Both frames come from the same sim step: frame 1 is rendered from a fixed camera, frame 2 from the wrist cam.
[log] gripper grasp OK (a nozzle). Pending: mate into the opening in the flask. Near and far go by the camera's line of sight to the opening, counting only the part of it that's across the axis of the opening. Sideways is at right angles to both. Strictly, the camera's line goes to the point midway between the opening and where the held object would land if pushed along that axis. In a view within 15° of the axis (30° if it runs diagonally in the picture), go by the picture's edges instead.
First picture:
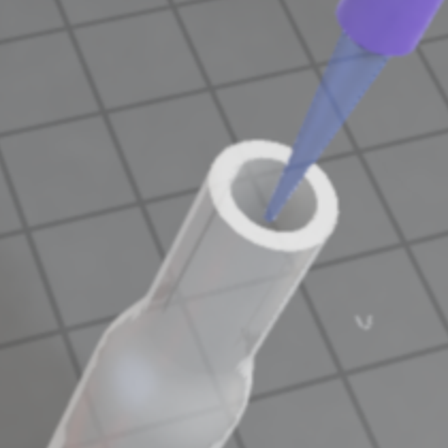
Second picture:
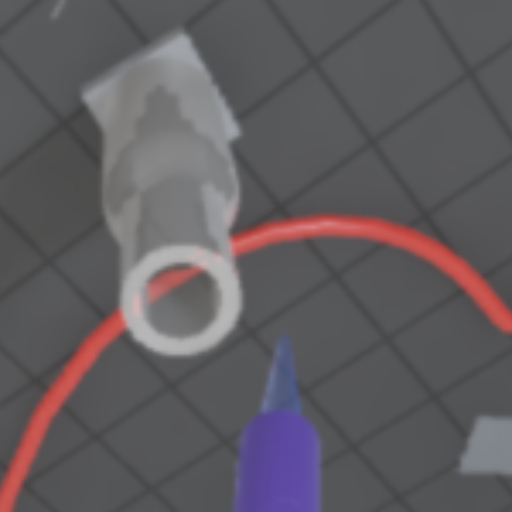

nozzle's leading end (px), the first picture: [268, 217]
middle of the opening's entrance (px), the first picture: [273, 194]
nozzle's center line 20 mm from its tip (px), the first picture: [328, 111]
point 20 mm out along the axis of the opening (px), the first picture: [323, 106]
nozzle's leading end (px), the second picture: [283, 338]
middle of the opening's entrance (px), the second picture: [181, 301]
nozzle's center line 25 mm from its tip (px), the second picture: [280, 411]
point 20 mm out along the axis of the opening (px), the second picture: [186, 354]
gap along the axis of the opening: 1.2 cm
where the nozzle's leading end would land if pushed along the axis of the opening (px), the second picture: [275, 306]
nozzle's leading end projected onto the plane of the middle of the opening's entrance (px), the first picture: [238, 269]
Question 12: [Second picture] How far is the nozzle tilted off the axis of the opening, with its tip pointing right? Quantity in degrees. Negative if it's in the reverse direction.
7
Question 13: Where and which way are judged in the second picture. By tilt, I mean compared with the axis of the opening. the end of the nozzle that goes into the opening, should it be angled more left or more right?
left
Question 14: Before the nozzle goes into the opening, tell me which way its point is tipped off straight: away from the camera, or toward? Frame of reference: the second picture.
Away
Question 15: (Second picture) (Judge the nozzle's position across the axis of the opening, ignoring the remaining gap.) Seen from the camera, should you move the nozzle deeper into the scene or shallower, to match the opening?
Shallower
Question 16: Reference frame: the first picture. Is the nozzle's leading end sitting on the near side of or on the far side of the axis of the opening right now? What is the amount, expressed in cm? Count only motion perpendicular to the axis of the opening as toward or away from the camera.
1.5 cm to the near side
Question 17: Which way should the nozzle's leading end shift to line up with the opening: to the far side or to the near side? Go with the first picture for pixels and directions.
far side
